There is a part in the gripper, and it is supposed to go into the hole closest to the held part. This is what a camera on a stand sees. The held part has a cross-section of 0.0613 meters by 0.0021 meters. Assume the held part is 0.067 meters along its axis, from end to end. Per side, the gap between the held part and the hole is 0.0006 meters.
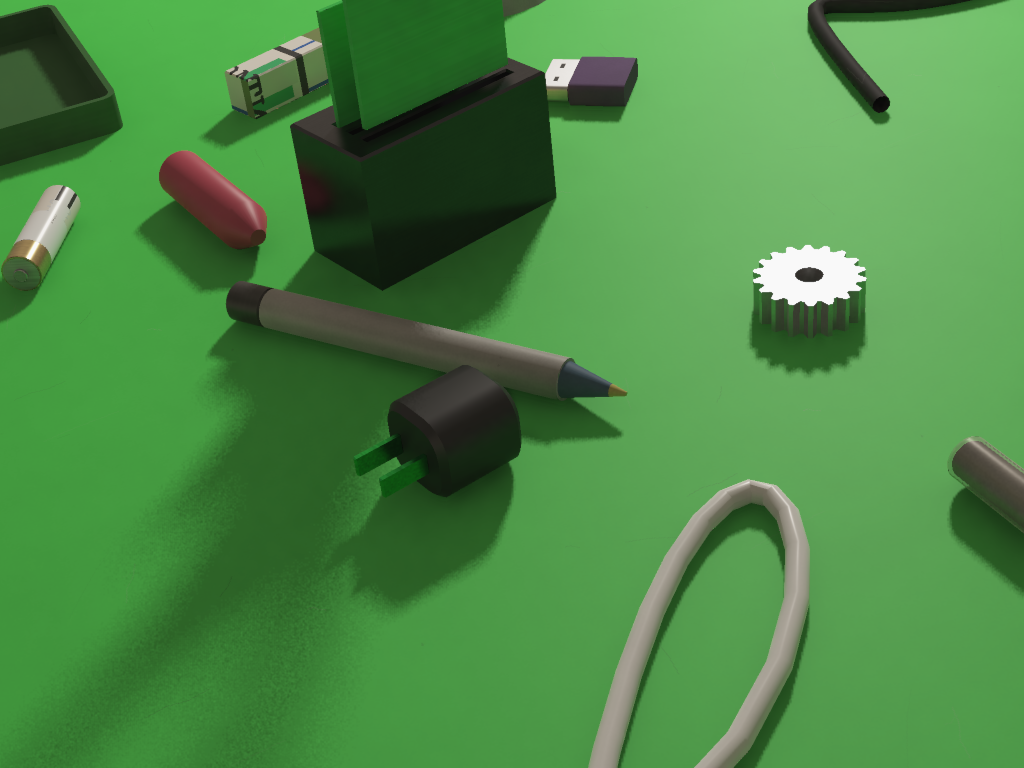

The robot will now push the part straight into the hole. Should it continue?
Yes. It's lined up and straight, so guide it straight in.
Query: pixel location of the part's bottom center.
[437, 95]
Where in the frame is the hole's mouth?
[438, 104]
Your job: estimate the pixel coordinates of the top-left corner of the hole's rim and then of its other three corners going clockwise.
[361, 137], [505, 69], [512, 72], [367, 140]
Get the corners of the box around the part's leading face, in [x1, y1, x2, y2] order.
[363, 63, 507, 130]
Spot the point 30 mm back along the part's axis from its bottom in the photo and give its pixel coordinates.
[426, 11]
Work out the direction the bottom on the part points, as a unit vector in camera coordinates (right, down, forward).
[0.09, 0.80, 0.59]
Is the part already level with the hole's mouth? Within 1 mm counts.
no
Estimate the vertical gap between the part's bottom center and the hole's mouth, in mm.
2.9 mm
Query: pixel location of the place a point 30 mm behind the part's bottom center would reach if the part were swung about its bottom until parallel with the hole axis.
[425, 11]
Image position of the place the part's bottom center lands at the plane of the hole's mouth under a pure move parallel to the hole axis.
[438, 103]
